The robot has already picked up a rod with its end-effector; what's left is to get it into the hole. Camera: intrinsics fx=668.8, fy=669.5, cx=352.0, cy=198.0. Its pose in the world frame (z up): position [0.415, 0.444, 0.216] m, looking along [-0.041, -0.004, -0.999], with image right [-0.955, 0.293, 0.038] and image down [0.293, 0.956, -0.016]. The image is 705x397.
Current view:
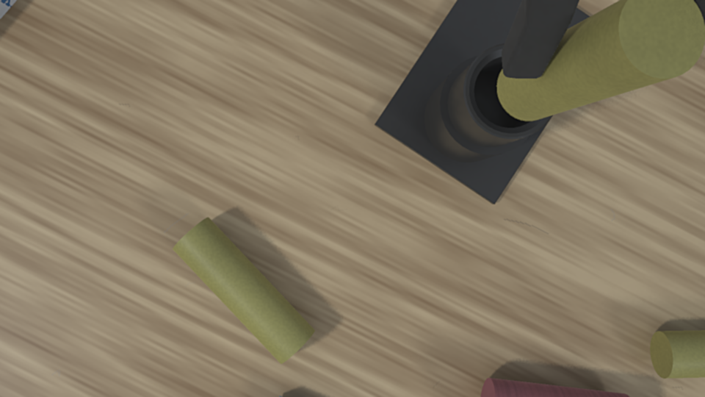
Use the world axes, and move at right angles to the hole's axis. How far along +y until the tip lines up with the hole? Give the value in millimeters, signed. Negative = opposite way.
-1.7
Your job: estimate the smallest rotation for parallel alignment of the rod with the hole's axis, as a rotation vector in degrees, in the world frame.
[2, 7, 0]
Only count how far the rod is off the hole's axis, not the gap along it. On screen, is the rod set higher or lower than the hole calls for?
lower
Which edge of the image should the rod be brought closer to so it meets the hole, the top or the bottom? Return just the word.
top
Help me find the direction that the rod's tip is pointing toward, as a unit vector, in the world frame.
[0.13, -0.03, -0.99]
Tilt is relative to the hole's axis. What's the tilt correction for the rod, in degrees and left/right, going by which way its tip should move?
7.5° right
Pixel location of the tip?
[527, 88]
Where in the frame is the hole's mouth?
[511, 90]
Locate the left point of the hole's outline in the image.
[475, 90]
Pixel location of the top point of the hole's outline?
[511, 54]
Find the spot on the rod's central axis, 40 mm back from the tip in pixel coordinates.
[641, 40]
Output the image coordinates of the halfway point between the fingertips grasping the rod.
[581, 68]
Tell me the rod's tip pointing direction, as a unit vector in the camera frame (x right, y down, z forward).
[-0.17, 0.02, 0.99]
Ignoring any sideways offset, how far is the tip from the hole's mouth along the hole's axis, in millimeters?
12.7 mm
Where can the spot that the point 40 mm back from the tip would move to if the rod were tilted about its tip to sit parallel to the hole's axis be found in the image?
[608, 40]
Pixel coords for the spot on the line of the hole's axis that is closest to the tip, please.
[528, 79]
